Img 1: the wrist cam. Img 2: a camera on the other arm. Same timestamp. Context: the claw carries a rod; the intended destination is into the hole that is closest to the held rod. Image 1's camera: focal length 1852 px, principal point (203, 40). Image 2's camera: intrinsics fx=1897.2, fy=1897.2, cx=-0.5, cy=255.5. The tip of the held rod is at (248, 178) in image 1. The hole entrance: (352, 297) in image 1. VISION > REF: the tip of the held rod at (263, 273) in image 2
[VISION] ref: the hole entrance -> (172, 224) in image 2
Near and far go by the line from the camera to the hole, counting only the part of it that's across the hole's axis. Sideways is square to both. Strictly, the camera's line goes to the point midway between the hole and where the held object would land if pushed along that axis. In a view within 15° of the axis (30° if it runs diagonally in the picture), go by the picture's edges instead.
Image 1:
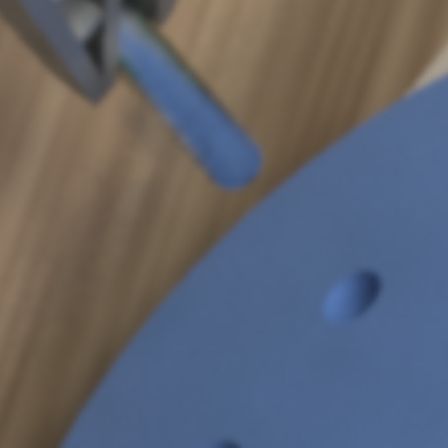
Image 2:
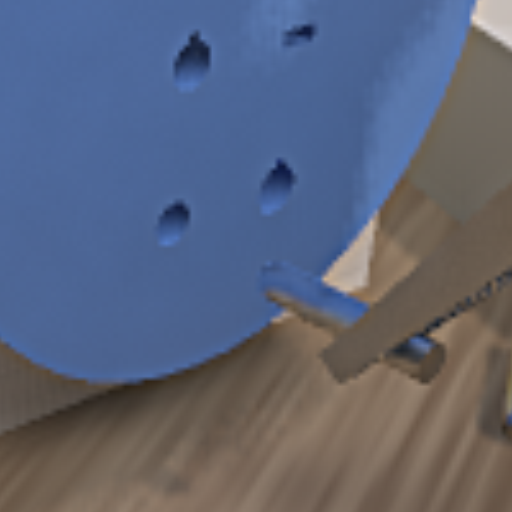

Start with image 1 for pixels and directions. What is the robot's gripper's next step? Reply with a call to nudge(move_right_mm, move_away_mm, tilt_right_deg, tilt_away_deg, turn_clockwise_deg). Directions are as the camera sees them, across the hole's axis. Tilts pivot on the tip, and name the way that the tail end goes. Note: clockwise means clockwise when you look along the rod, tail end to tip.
nudge(-0.1, -0.1, 0, 0, 0)
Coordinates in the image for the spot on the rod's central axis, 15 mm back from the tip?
(164, 82)
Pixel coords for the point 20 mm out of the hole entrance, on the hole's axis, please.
(248, 179)
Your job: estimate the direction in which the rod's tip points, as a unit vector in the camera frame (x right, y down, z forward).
[0.59, 0.68, 0.44]
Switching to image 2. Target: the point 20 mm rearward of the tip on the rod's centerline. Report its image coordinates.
(362, 326)
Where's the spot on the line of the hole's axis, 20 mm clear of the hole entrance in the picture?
(263, 272)
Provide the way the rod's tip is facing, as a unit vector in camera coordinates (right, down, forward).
[-0.65, -0.39, 0.66]
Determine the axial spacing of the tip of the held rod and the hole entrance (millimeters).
20 mm
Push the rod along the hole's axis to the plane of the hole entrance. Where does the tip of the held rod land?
(172, 224)
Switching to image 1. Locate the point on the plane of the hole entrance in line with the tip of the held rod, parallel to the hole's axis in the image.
(353, 296)
